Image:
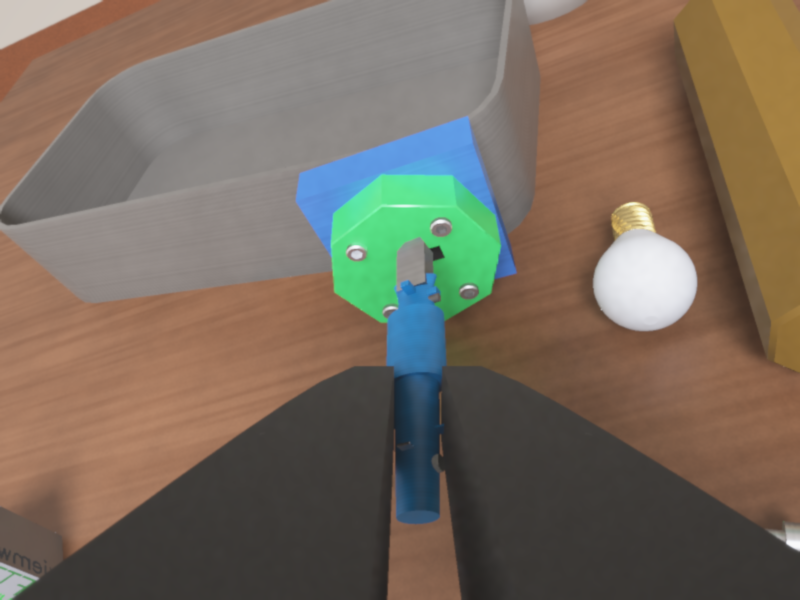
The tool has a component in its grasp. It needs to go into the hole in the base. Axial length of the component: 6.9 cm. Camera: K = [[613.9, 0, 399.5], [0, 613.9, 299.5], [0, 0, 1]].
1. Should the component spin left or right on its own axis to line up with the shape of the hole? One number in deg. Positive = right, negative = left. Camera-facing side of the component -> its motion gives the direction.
9
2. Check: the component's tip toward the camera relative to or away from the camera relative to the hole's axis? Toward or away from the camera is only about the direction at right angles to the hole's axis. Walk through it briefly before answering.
Tip at [414, 242], hole at [429, 255]
Gap along the axis ≈ 17.6 mm
Pushed straight in, it lands at [412, 199]
Its miss has a component of 57.2 px toward the camera
Scale that way ≈ 2.66 px/mm
Offset = 57.2 / 2.66 = 21.5 mm
Answer: Toward
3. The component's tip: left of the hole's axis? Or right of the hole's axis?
Left
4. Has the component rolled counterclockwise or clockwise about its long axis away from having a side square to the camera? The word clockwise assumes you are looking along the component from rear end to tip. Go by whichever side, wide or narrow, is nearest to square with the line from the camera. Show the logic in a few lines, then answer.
Across its tip, its midline runs from [407, 245] to [422, 239]
Square to the camera, that would run from [406, 242] to [423, 242]
So it's rolled about 28° counterclockwise
Answer: Counterclockwise
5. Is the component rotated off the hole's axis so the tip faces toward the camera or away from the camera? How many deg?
Toward, 4°
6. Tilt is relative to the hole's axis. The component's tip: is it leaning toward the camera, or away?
toward
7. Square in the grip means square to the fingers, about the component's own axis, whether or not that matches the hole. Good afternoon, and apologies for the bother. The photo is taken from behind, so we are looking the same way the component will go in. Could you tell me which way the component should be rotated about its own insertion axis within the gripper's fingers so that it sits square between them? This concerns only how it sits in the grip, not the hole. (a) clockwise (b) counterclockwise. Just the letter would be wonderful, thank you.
a
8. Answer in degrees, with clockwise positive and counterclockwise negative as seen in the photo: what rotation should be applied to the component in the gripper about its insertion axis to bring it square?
+29°
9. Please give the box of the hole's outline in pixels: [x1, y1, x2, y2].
[412, 245, 445, 265]
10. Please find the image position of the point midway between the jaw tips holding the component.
[417, 401]
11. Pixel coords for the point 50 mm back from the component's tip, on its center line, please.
[416, 422]
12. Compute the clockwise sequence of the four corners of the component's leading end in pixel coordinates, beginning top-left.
[404, 242], [419, 236], [424, 243], [409, 248]
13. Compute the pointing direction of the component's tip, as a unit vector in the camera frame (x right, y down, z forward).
[0.01, -0.78, 0.62]
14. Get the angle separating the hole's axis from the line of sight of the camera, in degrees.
44°
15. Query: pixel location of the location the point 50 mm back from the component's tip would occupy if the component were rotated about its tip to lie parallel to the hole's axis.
[423, 413]
